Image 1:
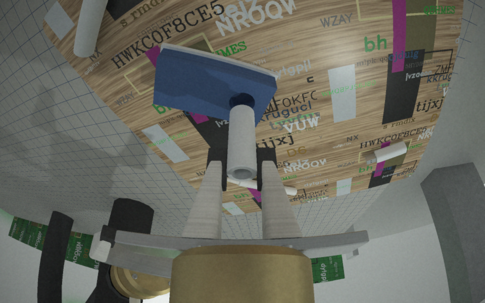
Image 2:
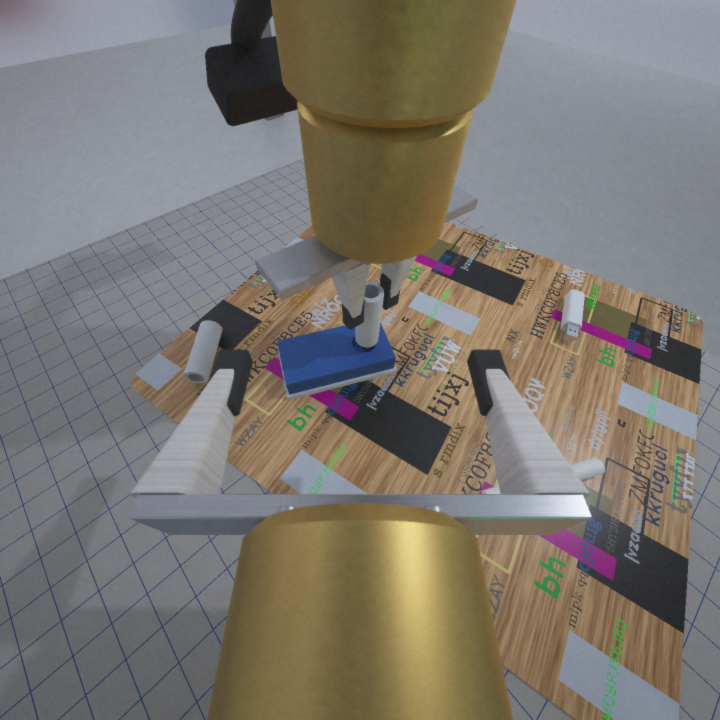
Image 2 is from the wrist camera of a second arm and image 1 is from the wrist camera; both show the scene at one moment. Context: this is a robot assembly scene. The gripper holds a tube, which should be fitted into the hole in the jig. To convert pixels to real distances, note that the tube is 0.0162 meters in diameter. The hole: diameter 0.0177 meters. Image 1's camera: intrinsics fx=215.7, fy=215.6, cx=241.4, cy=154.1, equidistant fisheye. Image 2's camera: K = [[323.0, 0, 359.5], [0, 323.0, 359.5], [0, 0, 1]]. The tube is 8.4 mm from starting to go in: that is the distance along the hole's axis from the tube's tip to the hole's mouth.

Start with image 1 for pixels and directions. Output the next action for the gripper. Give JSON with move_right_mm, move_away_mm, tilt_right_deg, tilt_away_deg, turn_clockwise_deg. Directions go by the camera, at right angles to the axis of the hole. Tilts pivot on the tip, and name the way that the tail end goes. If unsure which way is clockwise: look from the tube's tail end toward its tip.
{"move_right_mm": 0.0, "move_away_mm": -2.6, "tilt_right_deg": 0, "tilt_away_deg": -1, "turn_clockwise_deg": 0}
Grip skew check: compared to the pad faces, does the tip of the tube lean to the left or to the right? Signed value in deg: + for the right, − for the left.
0
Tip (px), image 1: (242, 114)
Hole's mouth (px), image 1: (241, 103)
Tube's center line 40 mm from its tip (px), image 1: (241, 164)
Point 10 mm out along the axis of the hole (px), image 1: (241, 112)
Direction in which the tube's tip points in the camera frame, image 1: [0.00, -0.80, 0.59]
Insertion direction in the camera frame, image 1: [0.00, -0.79, 0.61]
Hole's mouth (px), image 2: (364, 342)
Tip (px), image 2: (366, 337)
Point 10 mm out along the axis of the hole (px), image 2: (364, 334)
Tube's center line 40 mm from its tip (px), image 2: (369, 298)
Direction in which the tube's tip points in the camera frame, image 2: [-0.03, 0.53, 0.85]
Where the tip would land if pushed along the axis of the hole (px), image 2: (366, 344)
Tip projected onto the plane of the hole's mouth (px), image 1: (242, 106)
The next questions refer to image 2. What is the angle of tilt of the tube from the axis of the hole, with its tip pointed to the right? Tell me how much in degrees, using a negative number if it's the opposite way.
-1
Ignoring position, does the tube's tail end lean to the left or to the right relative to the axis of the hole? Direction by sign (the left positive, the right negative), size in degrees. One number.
-1
